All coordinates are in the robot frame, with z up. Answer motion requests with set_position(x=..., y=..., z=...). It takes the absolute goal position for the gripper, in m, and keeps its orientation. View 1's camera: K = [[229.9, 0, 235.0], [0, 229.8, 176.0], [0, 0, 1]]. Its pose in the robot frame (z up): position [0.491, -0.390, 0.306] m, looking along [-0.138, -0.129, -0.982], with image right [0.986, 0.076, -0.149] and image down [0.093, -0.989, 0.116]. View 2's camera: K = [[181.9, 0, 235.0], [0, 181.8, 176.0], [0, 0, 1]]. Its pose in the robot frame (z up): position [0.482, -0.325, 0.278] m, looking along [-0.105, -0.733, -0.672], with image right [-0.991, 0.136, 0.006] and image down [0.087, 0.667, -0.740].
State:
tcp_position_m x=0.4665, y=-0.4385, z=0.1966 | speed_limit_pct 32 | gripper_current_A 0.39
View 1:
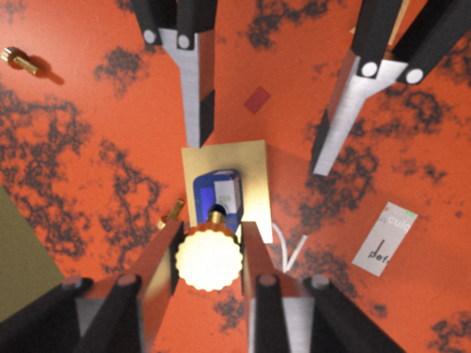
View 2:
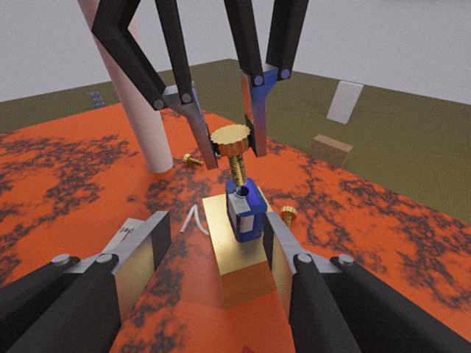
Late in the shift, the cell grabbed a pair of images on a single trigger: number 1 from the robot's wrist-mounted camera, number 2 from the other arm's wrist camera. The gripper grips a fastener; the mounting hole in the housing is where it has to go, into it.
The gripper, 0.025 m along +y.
set_position(x=0.4665, y=-0.4135, z=0.1966)
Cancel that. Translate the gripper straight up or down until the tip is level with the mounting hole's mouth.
set_position(x=0.4665, y=-0.4385, z=0.1862)
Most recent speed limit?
32%
